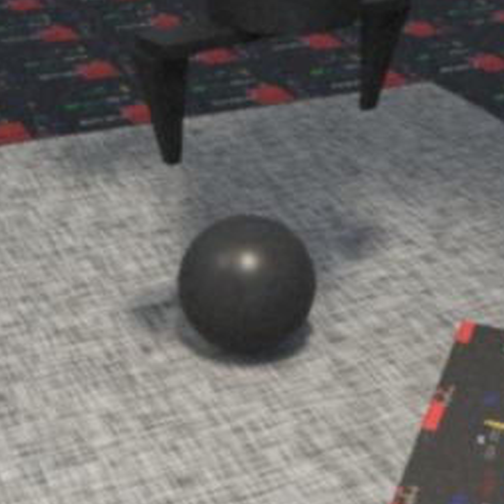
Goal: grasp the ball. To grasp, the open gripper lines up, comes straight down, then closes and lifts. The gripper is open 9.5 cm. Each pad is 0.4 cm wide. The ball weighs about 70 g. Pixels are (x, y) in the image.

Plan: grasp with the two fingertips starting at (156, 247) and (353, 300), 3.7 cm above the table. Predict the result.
It's held firmly, and lifts cleanly.
